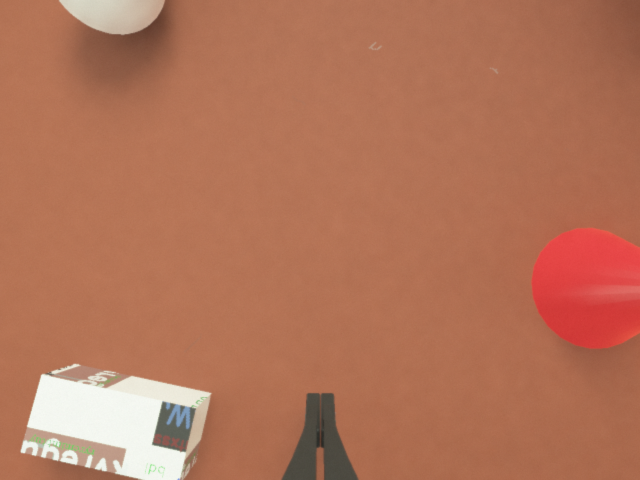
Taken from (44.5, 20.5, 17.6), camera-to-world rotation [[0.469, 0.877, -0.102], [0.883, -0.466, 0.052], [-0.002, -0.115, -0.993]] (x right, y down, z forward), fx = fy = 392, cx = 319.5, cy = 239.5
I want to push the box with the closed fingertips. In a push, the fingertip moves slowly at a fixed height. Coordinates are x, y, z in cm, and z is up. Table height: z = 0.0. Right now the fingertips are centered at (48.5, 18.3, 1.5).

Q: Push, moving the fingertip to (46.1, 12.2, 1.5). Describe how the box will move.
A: It slides along with almost no turn.
